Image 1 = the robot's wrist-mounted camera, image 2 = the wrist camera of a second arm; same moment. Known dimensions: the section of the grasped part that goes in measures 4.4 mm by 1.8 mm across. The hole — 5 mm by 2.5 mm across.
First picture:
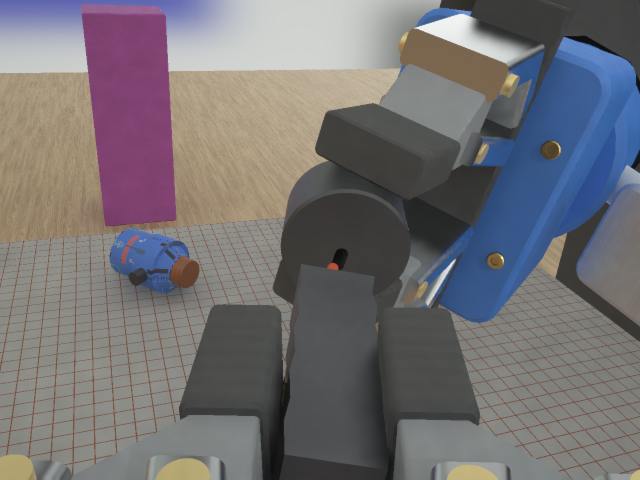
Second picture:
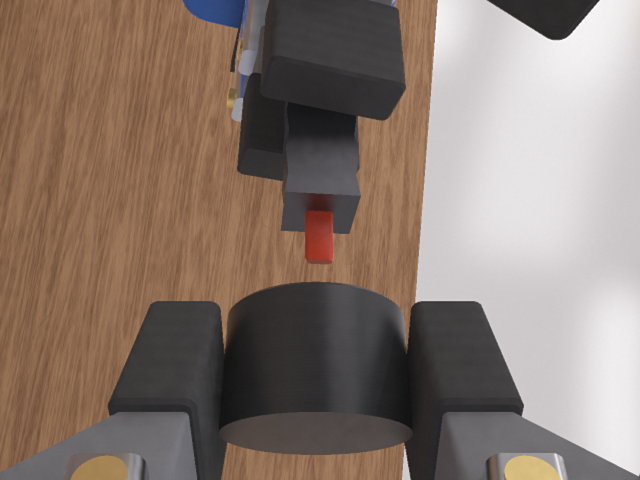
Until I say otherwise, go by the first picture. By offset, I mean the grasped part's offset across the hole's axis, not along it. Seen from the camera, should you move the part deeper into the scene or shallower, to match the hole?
Deeper

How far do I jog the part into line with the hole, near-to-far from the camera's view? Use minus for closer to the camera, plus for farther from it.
+3 mm

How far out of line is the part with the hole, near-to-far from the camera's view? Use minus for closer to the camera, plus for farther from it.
-3 mm

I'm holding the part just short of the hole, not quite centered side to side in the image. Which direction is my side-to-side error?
Leftward.

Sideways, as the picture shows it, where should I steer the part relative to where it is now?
Further right

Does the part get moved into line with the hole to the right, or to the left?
right

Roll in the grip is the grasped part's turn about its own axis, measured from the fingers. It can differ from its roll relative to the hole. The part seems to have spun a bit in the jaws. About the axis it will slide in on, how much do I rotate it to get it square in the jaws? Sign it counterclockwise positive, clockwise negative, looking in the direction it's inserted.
10°

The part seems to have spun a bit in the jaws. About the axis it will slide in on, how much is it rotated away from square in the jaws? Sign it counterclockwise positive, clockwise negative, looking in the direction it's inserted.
-10°

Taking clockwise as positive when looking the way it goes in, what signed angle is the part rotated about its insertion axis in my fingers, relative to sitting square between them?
10°

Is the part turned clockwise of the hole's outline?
No.
